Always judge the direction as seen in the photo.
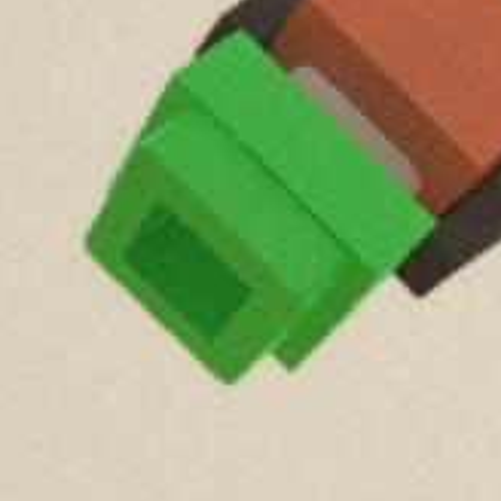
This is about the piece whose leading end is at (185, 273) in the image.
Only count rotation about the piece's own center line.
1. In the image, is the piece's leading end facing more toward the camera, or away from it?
toward
